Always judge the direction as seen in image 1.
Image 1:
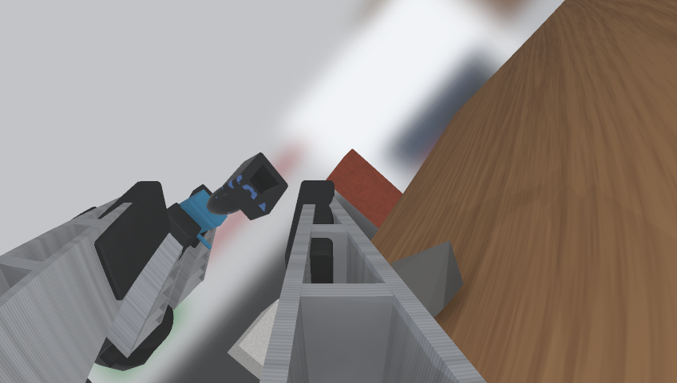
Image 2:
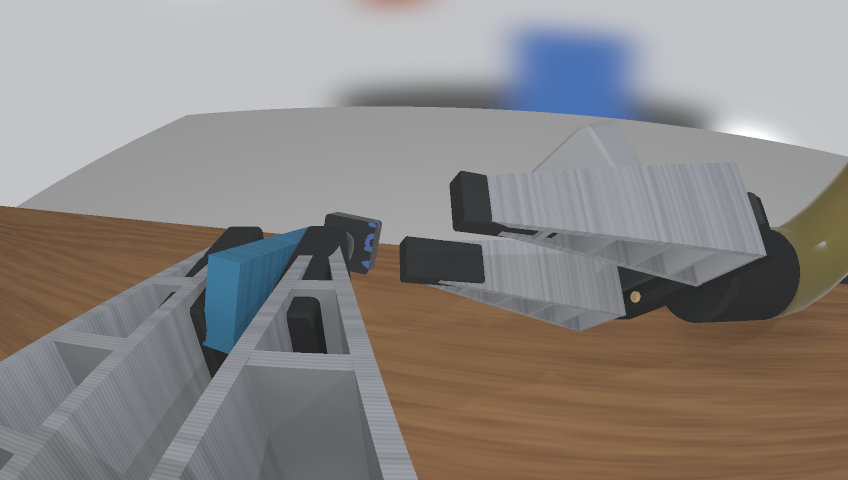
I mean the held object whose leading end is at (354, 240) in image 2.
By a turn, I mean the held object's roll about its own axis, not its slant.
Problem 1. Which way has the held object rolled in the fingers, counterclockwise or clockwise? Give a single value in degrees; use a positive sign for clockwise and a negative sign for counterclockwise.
-11

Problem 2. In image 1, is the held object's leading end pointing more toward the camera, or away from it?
toward

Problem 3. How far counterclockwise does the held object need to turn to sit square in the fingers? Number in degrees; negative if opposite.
-11
